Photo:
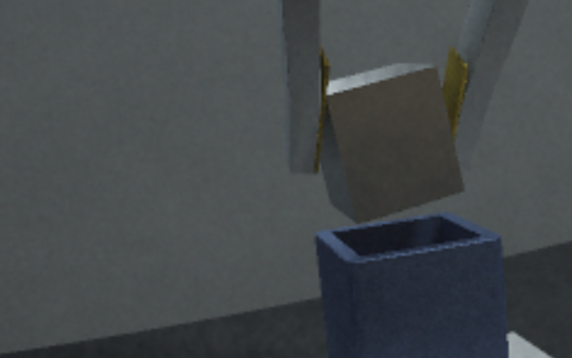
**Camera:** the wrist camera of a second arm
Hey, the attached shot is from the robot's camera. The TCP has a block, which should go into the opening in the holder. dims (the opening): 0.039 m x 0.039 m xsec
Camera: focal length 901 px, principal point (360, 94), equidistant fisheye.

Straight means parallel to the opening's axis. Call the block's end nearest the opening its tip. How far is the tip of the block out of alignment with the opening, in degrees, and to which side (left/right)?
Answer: 8 degrees, right
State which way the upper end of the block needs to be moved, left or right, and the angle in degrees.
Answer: Right, 8 degrees
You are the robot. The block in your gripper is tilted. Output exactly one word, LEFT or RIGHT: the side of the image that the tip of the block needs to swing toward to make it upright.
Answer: LEFT
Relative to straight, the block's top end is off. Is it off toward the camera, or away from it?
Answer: toward
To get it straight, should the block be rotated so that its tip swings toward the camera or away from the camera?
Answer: Toward the camera
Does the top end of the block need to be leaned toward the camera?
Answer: No
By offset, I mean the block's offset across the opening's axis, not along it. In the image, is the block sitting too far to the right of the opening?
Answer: No
